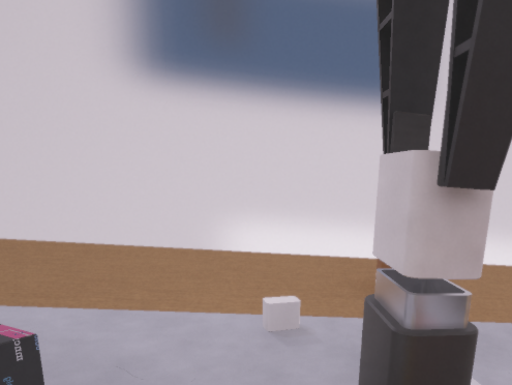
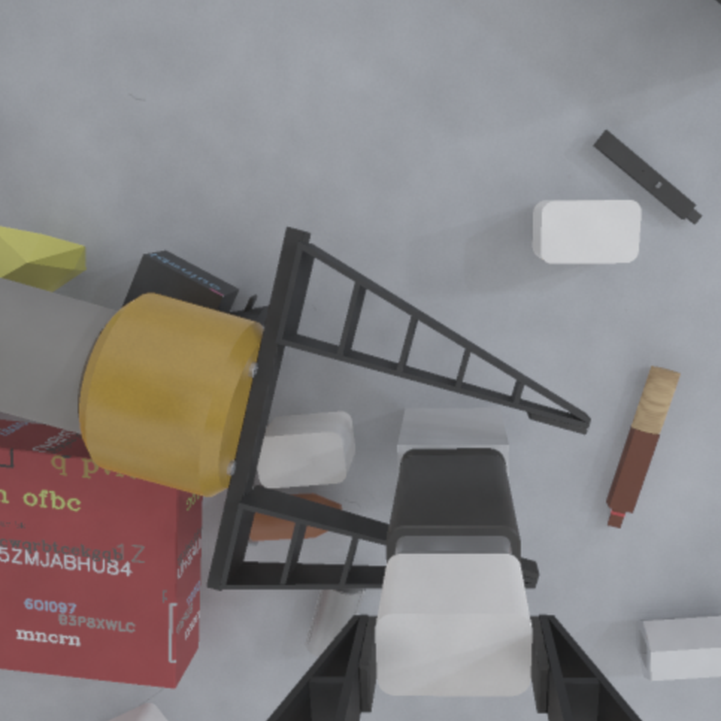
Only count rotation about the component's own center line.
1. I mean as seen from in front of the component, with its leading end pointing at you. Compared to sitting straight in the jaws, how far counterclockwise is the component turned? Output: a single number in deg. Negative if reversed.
0.0
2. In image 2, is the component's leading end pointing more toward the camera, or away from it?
Away
